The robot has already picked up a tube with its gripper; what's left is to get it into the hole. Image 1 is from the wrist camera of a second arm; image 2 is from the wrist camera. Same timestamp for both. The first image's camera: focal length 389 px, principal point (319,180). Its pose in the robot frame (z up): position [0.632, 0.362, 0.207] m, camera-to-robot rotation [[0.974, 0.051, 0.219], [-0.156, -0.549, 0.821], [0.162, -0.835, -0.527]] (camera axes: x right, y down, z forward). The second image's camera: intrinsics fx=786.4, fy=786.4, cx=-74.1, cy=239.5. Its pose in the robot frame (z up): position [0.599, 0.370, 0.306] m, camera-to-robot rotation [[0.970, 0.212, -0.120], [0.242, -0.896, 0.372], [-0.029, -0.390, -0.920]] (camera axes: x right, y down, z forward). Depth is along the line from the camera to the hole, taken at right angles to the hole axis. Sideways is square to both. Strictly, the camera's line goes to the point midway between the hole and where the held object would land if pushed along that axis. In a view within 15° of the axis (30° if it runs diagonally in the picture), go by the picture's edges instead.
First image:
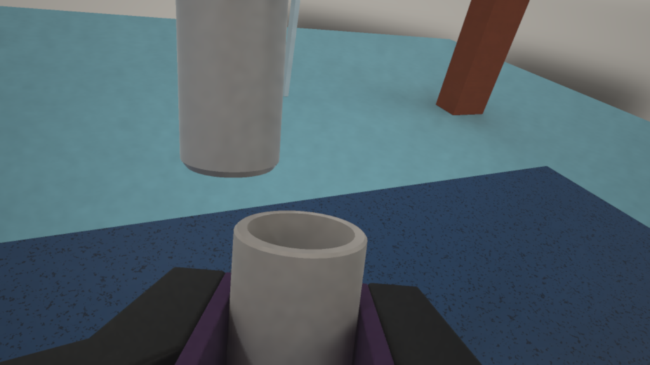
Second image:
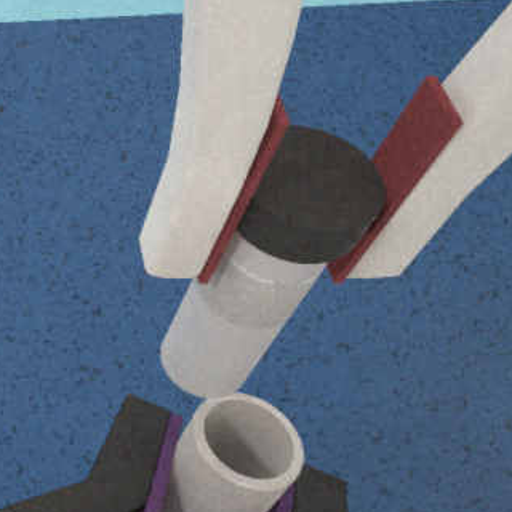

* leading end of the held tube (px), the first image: (230,163)
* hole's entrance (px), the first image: (301,228)
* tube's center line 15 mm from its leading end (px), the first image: (232,55)
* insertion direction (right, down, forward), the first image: [-0.10, 0.98, 0.20]
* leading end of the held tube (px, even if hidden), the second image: (201,362)
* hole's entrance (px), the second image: (248,437)
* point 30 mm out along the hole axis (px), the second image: (327,327)
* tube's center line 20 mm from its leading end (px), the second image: (240,296)
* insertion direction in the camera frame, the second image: [-0.06, 0.68, 0.73]
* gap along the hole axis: 7.0 mm
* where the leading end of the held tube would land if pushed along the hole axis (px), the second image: (188,385)
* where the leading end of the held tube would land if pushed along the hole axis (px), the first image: (228,210)
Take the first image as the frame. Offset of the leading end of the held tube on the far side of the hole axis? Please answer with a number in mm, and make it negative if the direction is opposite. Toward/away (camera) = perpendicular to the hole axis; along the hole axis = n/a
6.7
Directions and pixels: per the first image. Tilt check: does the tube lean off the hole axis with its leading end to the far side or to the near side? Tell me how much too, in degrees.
far side, 7°
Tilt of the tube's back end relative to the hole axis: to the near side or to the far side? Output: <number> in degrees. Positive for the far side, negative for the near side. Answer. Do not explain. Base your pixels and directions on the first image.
-7
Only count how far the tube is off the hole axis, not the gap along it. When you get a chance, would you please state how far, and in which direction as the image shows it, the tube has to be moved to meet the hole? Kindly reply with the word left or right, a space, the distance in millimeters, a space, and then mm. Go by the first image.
right 10.4 mm
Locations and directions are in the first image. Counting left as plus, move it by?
-10.4 mm
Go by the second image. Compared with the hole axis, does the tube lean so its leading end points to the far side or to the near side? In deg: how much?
far side, 7°
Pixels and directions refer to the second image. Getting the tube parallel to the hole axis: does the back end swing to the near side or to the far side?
far side
